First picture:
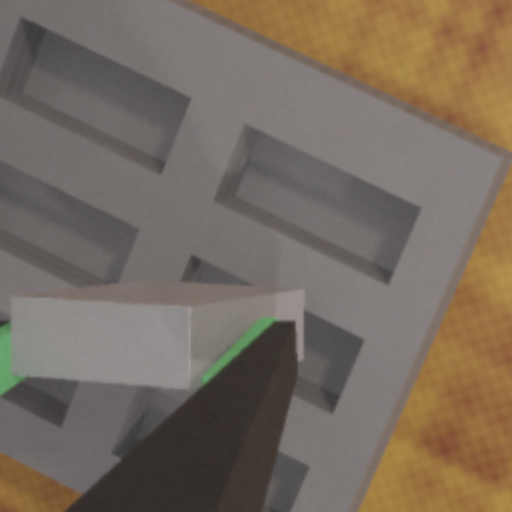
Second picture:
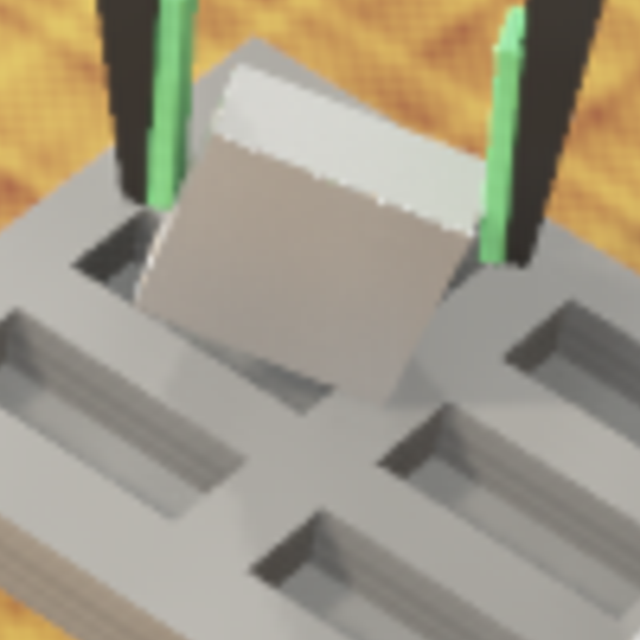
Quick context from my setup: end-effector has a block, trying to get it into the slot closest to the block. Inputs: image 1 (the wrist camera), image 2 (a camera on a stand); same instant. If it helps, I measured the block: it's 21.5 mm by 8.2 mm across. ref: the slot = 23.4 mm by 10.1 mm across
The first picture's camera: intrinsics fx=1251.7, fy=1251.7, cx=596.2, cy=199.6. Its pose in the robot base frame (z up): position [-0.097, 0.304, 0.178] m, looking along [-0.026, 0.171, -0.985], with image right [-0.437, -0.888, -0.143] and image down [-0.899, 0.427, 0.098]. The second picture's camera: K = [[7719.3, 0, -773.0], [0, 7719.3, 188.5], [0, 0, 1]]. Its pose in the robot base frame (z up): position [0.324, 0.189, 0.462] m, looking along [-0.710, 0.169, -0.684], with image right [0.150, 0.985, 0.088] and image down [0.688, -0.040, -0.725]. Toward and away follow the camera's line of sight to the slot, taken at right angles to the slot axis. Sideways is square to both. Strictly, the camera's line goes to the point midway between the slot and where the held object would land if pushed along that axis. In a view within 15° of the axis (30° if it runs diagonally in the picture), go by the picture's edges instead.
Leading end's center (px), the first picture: (223, 318)
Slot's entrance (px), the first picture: (261, 334)
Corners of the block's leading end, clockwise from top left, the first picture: (145, 280), (304, 288), (303, 359), (144, 348)
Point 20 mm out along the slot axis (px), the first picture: (183, 373)
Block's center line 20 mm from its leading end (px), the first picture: (111, 339)
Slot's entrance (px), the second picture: (222, 309)
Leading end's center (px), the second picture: (268, 322)
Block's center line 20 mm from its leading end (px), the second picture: (346, 165)
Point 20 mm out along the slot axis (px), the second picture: (267, 128)
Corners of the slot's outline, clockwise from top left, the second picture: (70, 265), (144, 206), (376, 354), (302, 416)
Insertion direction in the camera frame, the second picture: [-0.09, 0.72, 0.68]
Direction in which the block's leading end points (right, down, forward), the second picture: [-0.20, 0.62, 0.76]
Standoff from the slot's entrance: 2.0 mm
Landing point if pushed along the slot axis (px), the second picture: (264, 340)
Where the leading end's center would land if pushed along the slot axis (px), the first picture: (230, 315)

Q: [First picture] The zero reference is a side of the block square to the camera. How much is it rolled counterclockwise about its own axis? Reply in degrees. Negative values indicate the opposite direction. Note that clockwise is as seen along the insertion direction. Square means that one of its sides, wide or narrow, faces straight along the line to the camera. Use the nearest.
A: -12

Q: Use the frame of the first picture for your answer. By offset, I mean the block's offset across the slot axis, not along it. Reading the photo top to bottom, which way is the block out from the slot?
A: Toward the top

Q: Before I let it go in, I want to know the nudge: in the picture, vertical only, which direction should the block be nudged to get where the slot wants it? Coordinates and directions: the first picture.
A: Down

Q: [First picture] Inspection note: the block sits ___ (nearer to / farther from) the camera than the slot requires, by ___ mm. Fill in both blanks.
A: Farther from, 2.6 mm

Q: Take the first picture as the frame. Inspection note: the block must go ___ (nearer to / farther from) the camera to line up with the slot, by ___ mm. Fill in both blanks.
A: Nearer to, 2.6 mm

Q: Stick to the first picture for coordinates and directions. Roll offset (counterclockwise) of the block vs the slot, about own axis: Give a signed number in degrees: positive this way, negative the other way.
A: 24

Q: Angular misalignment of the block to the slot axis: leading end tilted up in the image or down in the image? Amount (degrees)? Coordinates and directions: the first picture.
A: Down, 8°

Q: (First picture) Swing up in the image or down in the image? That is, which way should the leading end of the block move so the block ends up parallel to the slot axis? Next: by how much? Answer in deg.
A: Up, 8°

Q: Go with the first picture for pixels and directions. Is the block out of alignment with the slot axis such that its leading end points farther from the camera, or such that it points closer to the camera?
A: Closer

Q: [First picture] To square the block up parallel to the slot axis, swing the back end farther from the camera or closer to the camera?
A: Closer

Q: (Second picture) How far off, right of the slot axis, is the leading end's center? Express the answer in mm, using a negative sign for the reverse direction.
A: 3.8

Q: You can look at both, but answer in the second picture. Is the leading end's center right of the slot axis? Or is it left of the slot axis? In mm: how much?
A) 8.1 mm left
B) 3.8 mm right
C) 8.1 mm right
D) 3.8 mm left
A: B
